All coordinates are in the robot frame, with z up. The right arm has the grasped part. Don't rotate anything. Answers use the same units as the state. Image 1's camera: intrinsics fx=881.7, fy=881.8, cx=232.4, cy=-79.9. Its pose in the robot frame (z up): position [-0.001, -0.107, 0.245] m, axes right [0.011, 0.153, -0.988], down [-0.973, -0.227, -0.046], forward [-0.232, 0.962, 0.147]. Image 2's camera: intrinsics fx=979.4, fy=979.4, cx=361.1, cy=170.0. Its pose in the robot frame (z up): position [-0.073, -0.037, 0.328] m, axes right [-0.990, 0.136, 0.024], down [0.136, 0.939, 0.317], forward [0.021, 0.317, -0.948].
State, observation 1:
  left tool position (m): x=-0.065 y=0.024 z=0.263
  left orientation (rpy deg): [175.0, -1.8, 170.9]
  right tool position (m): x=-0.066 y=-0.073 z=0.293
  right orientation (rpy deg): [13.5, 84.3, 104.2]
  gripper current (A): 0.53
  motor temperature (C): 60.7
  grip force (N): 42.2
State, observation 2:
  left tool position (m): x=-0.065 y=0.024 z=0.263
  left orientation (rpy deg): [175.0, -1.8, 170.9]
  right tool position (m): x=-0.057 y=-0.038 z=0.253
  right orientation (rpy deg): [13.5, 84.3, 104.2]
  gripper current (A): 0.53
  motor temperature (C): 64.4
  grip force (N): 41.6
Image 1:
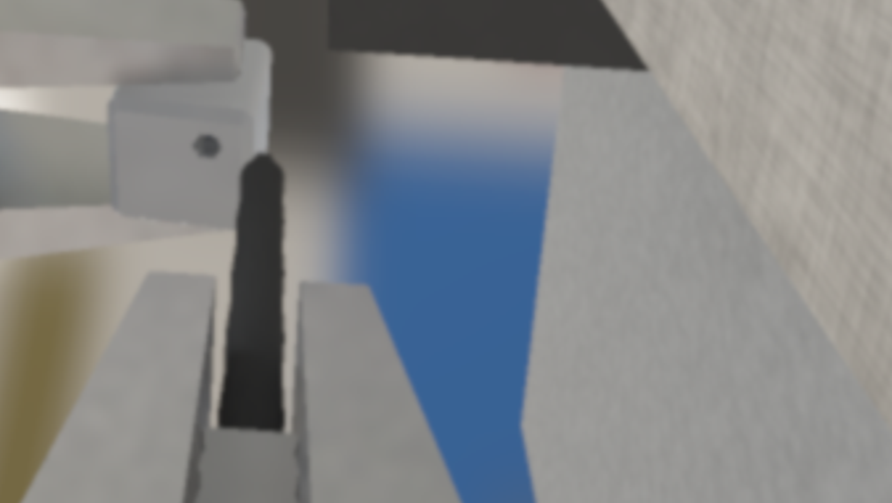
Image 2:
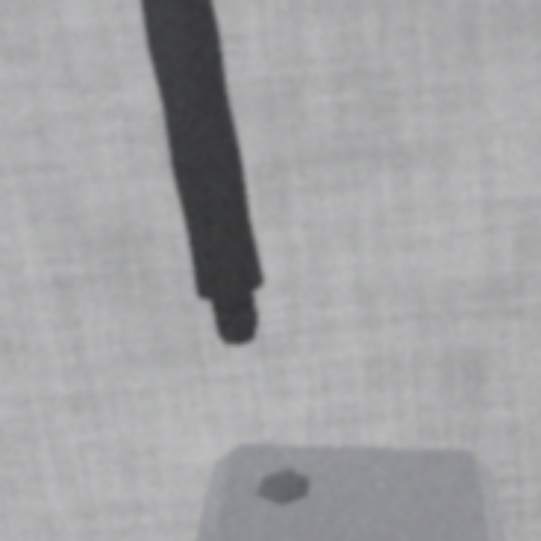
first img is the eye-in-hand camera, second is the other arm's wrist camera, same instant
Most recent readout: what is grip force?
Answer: 41.6 N
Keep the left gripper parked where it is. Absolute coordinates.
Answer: x=-0.065 y=0.024 z=0.263
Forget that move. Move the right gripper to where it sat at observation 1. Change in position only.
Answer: x=-0.009 y=-0.035 z=0.040
